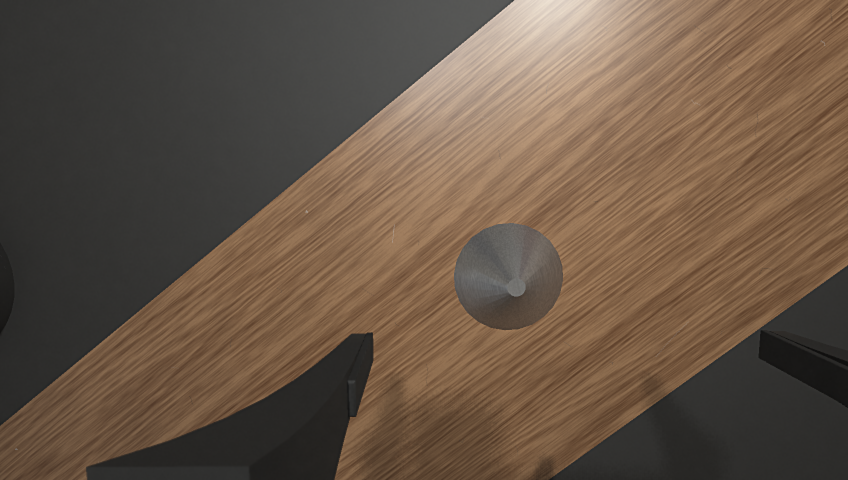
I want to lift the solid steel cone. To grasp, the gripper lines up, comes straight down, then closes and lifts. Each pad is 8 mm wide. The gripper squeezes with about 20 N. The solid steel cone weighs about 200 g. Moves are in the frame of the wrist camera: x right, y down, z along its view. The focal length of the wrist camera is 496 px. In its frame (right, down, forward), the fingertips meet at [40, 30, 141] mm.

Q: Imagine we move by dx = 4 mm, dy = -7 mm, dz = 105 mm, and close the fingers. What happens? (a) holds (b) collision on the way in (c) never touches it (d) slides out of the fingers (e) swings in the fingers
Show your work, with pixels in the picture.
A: Open fingertips: [402, 286] and [623, 284]
Their height above the table: 21 mm
Way in: clear.
The fingers overlap it by 4 mm from their tips.
They meet a corner or a slope.
That's too steep for friction to hold.
Answer: d
